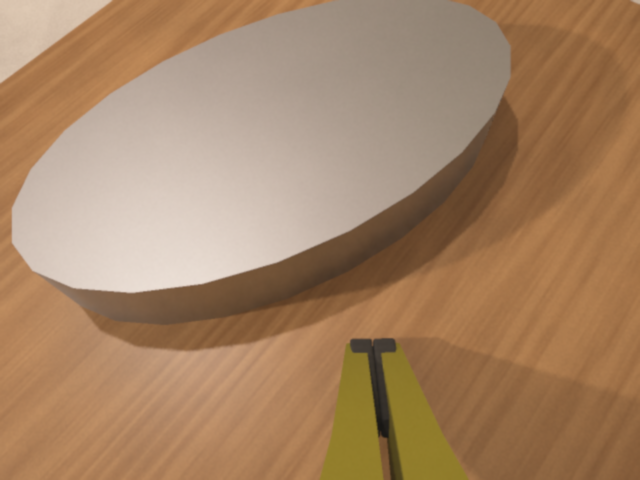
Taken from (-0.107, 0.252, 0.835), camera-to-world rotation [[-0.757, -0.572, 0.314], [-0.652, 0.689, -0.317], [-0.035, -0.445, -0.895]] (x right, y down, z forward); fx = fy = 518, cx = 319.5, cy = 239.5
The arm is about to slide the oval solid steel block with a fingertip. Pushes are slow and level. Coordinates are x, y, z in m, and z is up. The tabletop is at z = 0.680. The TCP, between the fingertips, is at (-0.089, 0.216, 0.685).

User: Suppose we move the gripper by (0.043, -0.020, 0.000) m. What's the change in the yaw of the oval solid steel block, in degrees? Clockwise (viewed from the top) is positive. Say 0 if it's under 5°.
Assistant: 0

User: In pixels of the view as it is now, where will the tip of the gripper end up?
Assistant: (307, 217)

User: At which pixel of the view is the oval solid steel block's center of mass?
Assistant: (282, 149)

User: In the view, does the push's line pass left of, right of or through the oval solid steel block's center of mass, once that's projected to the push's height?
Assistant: Through it

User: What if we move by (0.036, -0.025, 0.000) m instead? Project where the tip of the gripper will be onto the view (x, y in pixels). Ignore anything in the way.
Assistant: (332, 220)
